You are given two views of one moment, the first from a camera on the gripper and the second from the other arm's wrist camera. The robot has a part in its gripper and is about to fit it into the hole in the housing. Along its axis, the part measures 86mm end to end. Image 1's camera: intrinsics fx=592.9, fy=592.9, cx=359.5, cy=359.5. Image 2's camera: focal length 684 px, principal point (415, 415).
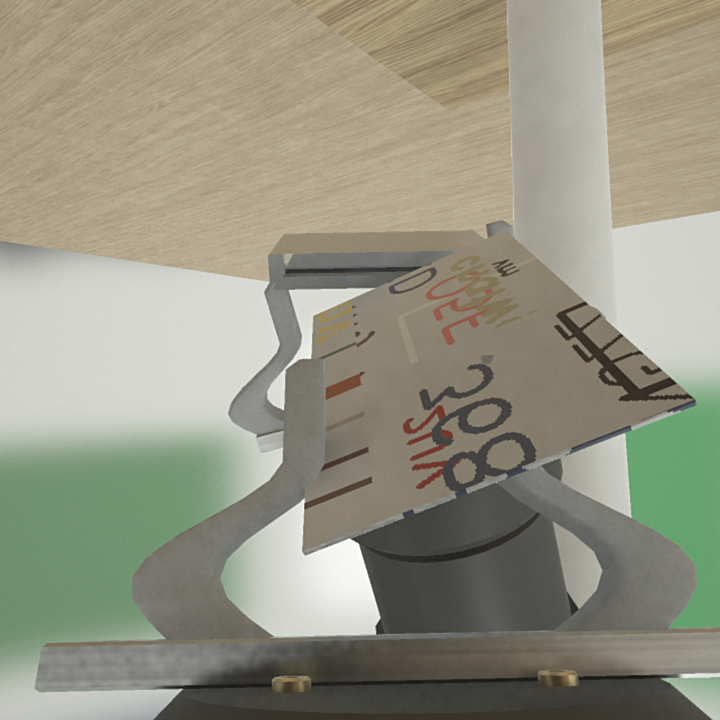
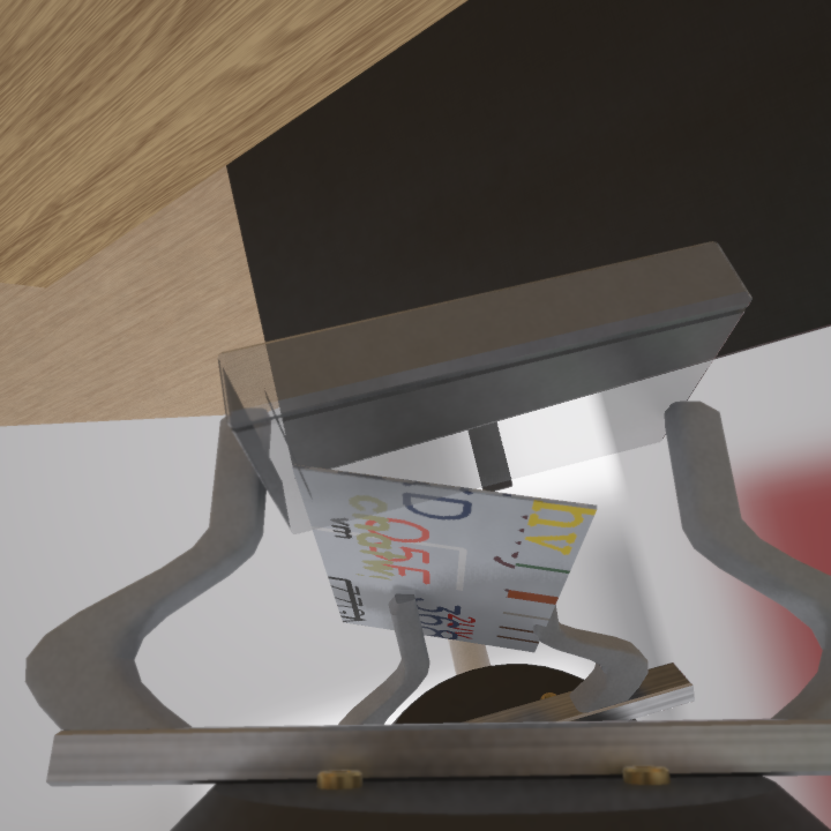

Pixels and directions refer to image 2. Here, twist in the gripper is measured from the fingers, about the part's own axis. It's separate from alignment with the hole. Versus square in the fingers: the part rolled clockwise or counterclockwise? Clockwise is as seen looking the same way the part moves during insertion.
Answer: Counterclockwise

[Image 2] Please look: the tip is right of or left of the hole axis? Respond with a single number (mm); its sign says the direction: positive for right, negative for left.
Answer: -5.3

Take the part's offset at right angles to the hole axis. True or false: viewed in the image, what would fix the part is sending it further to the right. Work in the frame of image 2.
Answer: True

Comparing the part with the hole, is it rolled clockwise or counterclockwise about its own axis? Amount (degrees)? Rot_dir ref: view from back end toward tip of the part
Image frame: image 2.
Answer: Counterclockwise, 24°

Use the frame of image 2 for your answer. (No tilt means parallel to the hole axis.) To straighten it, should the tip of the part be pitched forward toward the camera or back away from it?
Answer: The tip should be pitched forward toward the camera.

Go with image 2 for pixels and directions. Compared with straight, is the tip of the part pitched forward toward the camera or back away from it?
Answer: The tip is pitched back away from the camera.

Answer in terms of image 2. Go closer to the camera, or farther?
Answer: Farther.

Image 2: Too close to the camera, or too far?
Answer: Too close.
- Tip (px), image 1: (407, 275)
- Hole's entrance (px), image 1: (384, 270)
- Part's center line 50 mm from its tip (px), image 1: (441, 360)
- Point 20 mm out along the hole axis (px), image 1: (388, 287)
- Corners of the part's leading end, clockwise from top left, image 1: (317, 313), (500, 232), (501, 235), (319, 316)
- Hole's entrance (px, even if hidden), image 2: (473, 460)
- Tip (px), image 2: (441, 486)
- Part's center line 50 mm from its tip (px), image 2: (438, 589)
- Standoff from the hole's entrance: 8.2 mm
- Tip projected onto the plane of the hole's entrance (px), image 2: (441, 466)
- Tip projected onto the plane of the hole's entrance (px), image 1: (404, 268)
